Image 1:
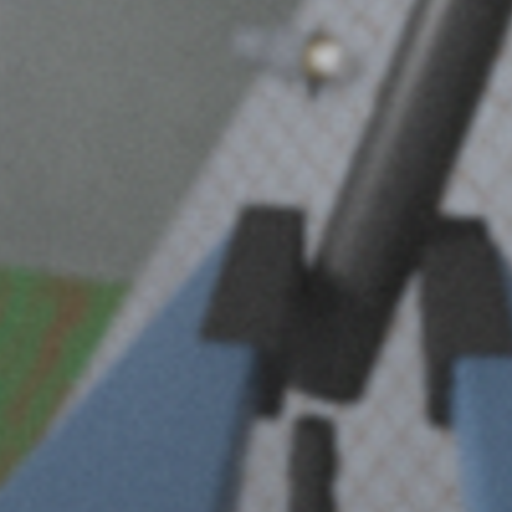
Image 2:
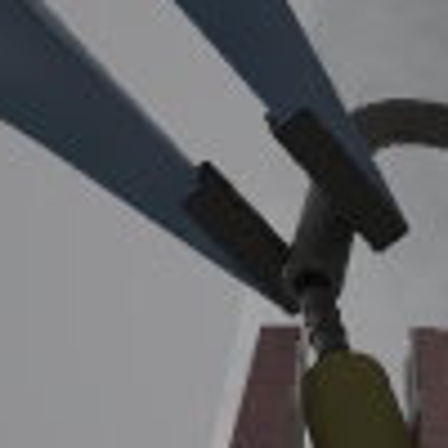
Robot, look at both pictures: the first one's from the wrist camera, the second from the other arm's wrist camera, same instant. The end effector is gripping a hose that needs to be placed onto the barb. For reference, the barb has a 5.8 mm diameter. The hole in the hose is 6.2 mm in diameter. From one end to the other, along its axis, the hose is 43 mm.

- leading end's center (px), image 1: (315, 384)
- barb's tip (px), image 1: (314, 421)
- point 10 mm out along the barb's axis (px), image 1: (317, 333)
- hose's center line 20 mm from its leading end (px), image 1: (385, 210)
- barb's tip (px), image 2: (315, 297)
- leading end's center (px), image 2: (311, 285)
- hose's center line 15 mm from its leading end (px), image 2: (324, 234)
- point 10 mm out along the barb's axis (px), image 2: (306, 268)
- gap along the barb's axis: 4.3 mm
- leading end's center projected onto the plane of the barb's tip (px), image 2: (315, 297)
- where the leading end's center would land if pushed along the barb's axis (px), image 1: (314, 421)

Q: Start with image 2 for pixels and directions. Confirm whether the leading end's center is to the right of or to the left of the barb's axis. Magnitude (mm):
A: 0.0 mm

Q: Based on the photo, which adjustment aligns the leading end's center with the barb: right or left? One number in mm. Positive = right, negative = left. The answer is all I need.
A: 0.0

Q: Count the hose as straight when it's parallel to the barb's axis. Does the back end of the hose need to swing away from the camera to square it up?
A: Yes

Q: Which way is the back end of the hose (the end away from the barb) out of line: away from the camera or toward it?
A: Toward it

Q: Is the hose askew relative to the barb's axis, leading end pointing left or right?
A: left

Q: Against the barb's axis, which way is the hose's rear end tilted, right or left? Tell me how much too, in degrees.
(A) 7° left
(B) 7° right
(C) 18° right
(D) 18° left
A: C

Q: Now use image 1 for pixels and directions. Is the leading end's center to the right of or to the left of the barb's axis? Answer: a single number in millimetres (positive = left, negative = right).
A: 0.0

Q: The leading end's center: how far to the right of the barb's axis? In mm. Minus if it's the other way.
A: 0.0

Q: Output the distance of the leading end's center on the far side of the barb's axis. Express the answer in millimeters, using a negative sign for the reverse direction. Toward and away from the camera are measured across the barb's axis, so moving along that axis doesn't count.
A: 0.0

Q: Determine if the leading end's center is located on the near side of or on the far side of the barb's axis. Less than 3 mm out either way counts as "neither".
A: neither
